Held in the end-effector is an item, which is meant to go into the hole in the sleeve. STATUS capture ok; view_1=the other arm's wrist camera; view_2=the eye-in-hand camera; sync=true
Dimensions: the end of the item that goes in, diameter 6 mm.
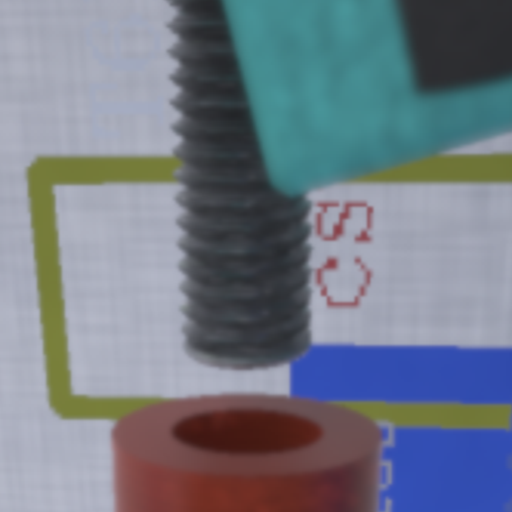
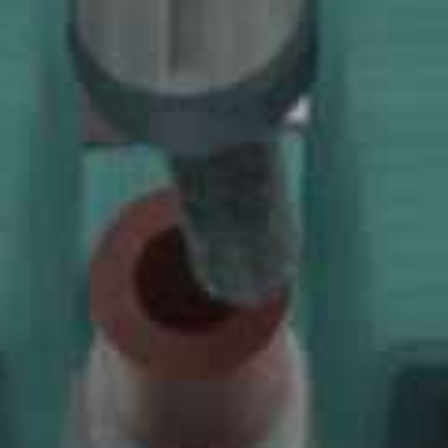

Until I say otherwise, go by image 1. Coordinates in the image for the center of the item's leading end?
(247, 348)

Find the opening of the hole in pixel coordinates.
(246, 430)

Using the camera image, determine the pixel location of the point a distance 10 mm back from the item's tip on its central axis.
(241, 115)

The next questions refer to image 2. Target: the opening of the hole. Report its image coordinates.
(189, 277)

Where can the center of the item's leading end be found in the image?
(245, 257)

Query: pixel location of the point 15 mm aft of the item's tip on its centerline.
(216, 124)

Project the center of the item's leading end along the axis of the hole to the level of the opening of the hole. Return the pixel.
(245, 277)

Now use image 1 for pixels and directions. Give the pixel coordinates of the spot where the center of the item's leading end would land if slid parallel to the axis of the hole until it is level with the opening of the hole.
(246, 409)

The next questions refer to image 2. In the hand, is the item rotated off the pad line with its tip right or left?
right

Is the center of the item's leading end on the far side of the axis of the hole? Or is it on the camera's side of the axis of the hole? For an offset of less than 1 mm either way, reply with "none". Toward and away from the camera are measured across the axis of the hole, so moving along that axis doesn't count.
none

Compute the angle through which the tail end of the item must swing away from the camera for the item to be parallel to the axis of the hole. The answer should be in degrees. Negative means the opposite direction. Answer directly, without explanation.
-2

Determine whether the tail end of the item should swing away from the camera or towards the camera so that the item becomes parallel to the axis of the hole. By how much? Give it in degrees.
2° towards
